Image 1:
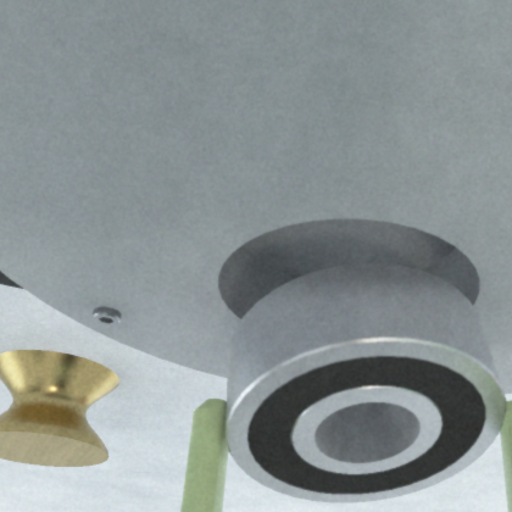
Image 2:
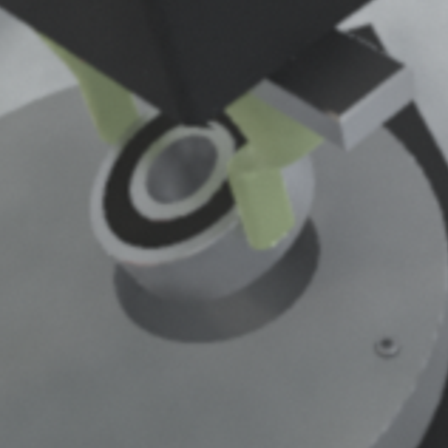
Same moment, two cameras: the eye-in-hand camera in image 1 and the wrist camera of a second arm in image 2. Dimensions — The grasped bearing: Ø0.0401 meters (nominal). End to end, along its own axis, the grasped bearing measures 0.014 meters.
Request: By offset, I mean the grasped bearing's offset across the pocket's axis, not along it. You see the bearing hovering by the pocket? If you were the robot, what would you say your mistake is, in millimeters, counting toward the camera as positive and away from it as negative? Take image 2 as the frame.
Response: -3.2 mm

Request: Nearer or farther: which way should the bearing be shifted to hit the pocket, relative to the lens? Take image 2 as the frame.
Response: Nearer

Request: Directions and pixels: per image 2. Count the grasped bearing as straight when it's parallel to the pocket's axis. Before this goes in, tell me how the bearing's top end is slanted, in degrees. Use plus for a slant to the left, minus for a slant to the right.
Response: +18°

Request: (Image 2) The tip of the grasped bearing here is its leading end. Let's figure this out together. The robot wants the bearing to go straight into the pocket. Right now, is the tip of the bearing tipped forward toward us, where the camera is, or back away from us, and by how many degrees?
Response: Back away from us, 2 degrees.

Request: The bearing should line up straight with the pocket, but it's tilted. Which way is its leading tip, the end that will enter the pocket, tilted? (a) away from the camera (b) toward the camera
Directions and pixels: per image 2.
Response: a

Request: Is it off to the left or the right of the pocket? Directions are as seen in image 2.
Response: right

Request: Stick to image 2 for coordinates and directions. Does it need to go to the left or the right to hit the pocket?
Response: left

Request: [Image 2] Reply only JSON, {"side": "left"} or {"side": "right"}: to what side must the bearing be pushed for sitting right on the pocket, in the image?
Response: {"side": "left"}
